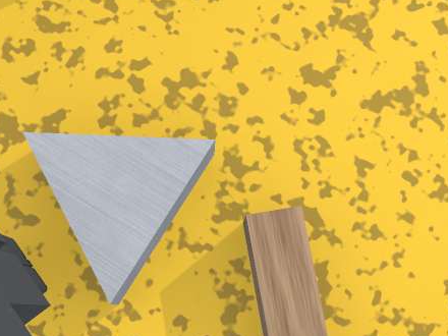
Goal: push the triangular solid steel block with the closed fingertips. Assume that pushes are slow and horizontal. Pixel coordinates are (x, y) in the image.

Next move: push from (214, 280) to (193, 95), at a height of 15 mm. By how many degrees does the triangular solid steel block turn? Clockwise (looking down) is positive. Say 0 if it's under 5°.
-30
